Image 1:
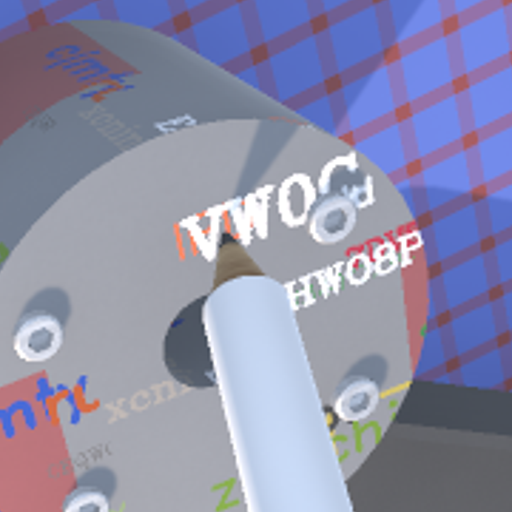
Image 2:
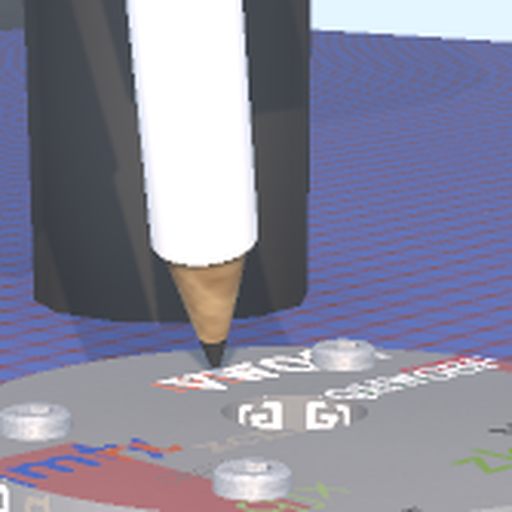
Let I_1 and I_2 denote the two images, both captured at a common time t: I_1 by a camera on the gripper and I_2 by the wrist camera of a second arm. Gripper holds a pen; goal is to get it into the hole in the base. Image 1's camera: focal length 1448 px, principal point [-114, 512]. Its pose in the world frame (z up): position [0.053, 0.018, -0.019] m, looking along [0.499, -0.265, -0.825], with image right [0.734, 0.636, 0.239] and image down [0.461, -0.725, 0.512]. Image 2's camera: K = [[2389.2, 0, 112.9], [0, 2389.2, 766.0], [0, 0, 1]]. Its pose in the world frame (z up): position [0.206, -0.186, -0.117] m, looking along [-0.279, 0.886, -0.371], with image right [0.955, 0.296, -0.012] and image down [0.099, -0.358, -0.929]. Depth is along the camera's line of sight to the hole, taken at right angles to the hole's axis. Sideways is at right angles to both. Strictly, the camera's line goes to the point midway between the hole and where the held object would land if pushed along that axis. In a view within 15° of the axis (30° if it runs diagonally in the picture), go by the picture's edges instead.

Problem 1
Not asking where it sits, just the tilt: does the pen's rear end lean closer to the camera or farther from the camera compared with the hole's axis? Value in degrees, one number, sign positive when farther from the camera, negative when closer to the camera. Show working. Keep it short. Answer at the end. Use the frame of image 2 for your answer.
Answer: If it were straight, the pen would be seen about 78° from end-on
It's seen about 57° from end-on
Its rear end leans 78 - 57 = 21° closer to the camera, so its leading end points farther from the camera
Final answer: -21

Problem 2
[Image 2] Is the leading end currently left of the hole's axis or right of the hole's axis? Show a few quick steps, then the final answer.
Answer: Leading end at [215, 365], hole at [294, 411]
Gap along the axis ≈ 1.3 mm
Pushed straight in, it lands at [215, 380]
Its miss has a component of 79.2 px left
Scale that way ≈ 11.31 px/mm
Offset = 79.2 / 11.31 = 7.0 mm
Final answer: left

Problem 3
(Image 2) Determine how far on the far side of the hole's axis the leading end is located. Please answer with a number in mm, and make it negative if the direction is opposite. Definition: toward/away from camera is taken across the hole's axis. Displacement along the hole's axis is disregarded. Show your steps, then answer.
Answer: Image 2: leading end at [215, 365], hole at [294, 411]
Image 1: leading end at [225, 234], hole at [211, 340]
Let g be the gap along the axis, d the offset away from image 2's camera, and s the offset to the right in image 2
s ≈ -7.0 mm
In image 2 it looks 4.1 mm out along the axis: 0.97 g + 0.23 d = 4.1
In image 1 it looks -9.6 mm across the axis (down is positive): -0.95 d - 0.3 s = -9.6
Solving: g = 1.3 mm, d = 12.3 mm
Final answer: 12.3

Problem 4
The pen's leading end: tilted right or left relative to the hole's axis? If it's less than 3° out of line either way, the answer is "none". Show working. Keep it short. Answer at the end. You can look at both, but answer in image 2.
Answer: Leading end at [215, 365]
30 mm back along its center line: [189, 56]
If it were straight, that would be at [216, 20]
The difference has a component of 24.8 px left
At about 11.87 px/mm, that's 24.8 / 11.87 = 2.1 mm
Its rear end leans asin(2.1 / 30) = 4° that way, so its leading end points right
Final answer: right
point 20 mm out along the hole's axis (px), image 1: [289, 416]
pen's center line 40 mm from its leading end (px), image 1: [294, 489]
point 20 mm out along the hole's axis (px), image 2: [298, 174]
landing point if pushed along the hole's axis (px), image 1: [220, 230]

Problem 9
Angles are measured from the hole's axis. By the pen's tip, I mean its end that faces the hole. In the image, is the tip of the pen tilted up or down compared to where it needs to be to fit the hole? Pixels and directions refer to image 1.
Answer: up

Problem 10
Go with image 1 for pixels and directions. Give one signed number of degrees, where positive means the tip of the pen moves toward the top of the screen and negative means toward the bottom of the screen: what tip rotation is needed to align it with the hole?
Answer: -21

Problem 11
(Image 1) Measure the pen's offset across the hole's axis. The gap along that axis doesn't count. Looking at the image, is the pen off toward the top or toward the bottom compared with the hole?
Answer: It's off toward the top of the image.

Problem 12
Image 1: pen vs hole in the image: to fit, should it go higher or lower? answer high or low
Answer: low

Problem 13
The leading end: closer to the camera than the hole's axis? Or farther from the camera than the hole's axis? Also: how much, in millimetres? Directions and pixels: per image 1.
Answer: closer, 9.9 mm
